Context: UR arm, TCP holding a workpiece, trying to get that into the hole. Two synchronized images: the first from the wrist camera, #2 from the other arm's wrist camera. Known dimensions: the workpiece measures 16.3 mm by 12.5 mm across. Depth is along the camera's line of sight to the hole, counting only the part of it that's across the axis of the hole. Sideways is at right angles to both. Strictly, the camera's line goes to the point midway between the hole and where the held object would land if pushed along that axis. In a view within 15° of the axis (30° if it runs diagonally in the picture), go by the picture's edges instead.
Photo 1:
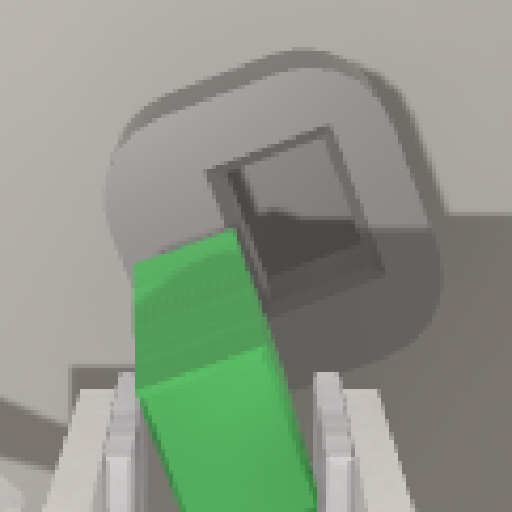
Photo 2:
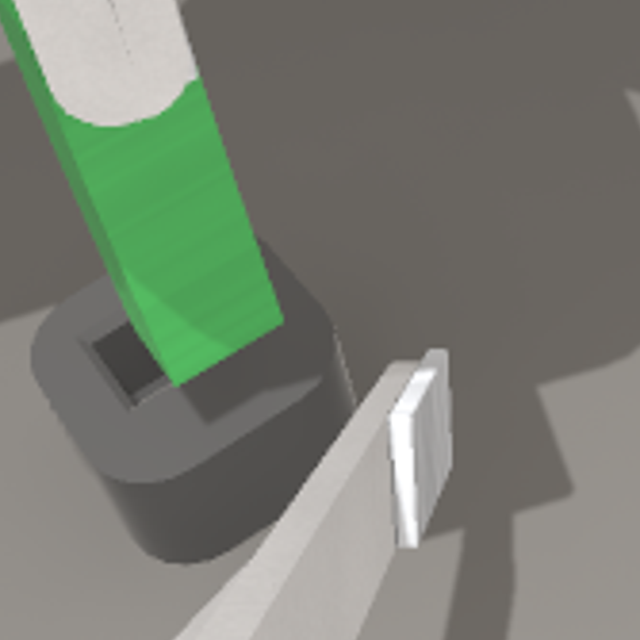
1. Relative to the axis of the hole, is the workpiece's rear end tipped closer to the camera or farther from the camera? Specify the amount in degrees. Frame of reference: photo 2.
farther, 3 degrees
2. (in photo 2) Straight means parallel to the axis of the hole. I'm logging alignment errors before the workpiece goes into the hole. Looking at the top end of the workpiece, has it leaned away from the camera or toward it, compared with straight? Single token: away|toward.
away
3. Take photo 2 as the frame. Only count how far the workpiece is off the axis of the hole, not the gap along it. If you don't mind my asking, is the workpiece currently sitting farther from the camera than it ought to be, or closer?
closer
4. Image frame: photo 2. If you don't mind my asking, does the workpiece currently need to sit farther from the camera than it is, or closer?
farther
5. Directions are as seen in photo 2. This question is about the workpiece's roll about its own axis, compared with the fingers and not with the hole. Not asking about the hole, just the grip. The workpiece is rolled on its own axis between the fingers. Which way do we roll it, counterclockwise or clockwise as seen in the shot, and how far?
Clockwise, 19°
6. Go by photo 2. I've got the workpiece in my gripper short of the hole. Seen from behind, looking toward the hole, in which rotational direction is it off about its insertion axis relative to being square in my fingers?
Counter-clockwise
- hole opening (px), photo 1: (296, 223)
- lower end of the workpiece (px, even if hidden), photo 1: (206, 308)
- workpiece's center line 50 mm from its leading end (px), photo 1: (225, 422)
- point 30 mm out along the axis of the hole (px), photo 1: (305, 277)
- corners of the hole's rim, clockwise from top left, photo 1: (219, 177), (323, 138), (371, 268), (269, 306)
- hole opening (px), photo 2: (162, 335)
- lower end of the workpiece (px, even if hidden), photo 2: (209, 328)
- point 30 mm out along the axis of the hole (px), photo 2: (102, 189)
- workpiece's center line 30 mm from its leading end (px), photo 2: (143, 162)
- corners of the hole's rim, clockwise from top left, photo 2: (87, 337), (191, 274), (238, 332), (131, 399)
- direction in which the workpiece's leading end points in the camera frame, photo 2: [0.07, 0.66, 0.75]
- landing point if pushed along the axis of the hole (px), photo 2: (229, 381)
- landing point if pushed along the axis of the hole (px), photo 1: (207, 286)
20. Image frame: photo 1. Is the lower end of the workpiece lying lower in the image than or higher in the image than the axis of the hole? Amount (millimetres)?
lower, 8 mm
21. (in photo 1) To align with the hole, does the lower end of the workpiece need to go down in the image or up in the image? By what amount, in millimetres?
up, 8 mm
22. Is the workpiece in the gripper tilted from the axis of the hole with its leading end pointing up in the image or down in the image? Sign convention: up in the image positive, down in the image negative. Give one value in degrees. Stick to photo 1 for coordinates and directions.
-1
